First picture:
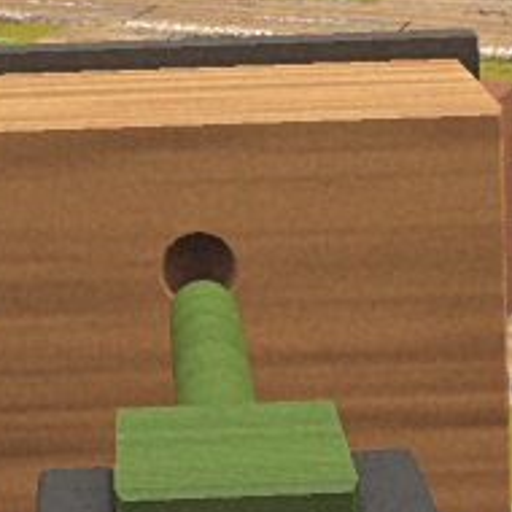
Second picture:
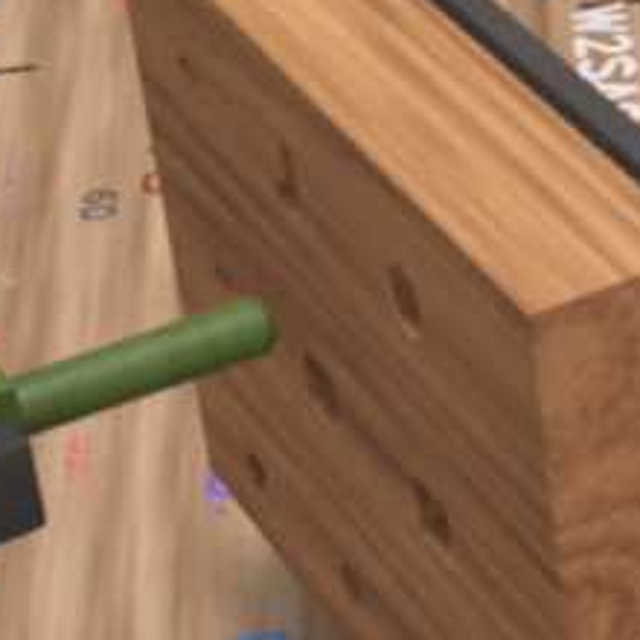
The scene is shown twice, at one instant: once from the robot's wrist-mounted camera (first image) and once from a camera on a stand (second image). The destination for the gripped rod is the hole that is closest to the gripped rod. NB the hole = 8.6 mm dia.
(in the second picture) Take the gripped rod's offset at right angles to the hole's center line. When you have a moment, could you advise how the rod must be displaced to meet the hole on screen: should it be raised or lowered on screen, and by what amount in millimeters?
Lowered, 2.8 mm
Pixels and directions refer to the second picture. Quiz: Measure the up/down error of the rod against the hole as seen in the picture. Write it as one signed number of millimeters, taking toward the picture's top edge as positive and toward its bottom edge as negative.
+2.8 mm
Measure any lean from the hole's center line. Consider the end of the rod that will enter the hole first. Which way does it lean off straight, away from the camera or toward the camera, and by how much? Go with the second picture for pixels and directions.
Away from the camera, 1.9°
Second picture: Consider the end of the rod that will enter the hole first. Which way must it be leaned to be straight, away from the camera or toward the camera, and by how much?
Toward the camera, 1.9°
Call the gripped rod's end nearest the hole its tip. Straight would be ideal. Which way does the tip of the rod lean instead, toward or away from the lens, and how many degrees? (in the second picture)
Away from the lens, 1.9°
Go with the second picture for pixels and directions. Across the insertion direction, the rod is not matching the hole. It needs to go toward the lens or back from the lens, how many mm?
Back from the lens, 1.8 mm.
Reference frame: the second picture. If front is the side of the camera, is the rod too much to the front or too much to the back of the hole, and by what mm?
Too much to the front, 1.8 mm.
